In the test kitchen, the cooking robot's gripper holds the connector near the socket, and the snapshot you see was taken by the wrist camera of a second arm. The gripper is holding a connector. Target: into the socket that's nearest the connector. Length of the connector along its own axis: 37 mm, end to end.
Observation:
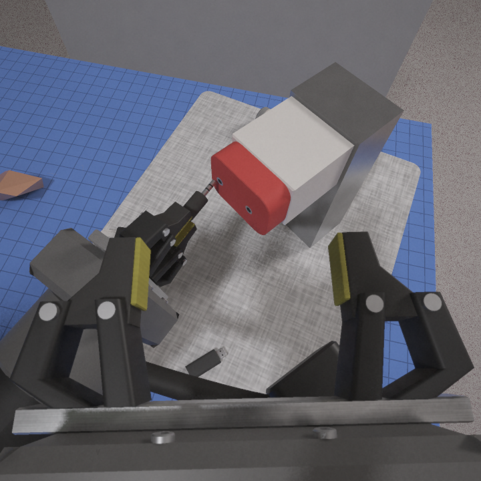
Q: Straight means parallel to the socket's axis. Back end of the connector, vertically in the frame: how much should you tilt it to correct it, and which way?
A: 14.7°, up
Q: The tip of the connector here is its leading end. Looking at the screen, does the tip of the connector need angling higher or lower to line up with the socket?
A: Lower
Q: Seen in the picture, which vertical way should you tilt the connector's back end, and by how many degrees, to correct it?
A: Up, 14.7°
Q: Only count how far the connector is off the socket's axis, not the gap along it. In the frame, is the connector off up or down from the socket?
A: up
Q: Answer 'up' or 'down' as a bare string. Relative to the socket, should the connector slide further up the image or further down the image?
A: down
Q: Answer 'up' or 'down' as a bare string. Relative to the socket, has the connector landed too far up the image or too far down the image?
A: up
